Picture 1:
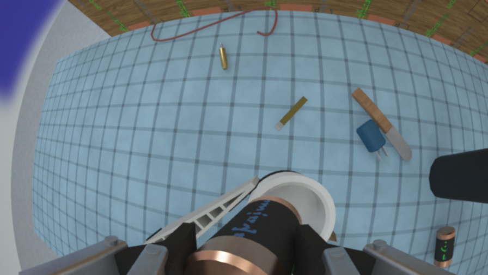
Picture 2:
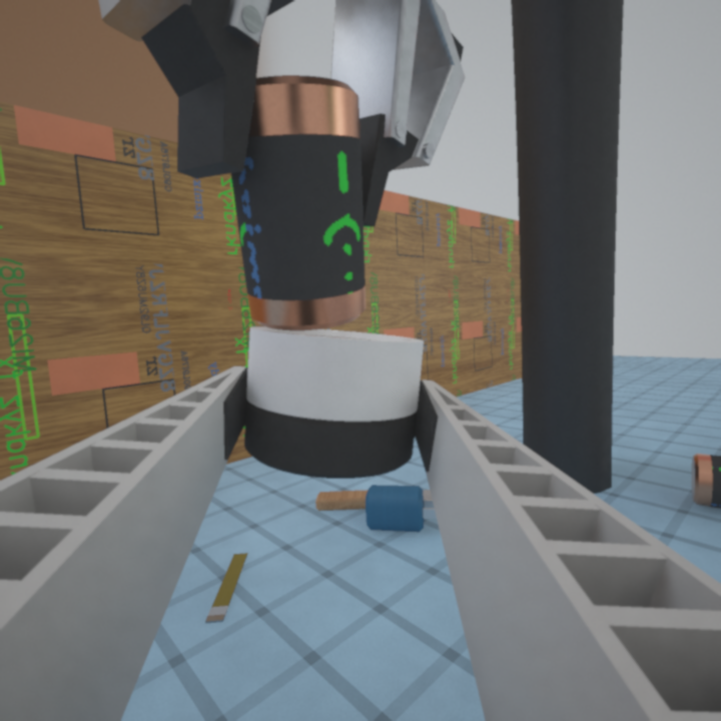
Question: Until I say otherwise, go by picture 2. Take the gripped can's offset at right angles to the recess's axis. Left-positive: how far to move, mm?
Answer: -9.3 mm
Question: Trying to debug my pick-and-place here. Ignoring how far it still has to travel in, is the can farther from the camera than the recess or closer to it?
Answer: Closer
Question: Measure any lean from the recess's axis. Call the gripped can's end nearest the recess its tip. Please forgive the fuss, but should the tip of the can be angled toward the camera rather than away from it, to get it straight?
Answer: Yes
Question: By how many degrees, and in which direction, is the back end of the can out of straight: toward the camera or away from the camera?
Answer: 15°, toward the camera
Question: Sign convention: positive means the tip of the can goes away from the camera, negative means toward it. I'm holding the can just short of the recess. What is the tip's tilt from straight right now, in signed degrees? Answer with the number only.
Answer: 15
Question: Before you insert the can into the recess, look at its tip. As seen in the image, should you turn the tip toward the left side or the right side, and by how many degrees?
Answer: The left side, 8 degrees
